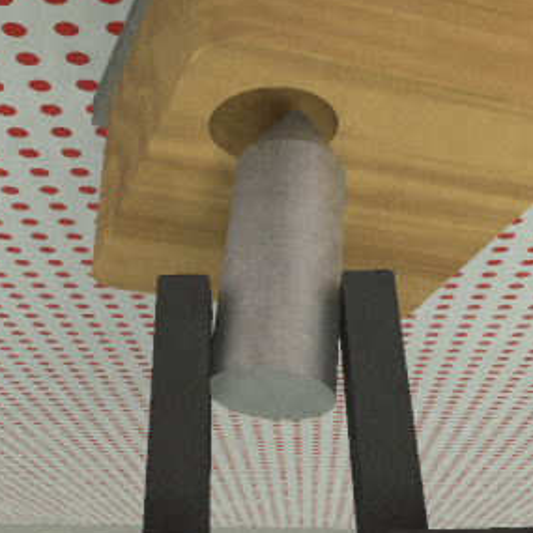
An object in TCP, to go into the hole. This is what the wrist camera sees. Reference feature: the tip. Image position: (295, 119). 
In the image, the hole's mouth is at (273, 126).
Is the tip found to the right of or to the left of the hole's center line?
Right

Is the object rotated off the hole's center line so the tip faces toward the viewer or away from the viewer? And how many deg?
2 degrees away

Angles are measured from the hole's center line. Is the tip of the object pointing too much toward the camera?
No

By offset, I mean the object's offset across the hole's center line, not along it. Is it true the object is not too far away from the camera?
Yes

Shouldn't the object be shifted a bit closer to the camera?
No

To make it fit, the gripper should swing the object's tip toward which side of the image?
Left

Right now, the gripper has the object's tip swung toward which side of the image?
Right

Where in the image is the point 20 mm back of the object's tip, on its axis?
(285, 231)

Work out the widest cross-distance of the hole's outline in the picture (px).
130

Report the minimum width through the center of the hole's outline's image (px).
76

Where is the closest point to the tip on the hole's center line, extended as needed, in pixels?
(273, 129)

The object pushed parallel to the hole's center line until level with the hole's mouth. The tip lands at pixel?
(295, 117)
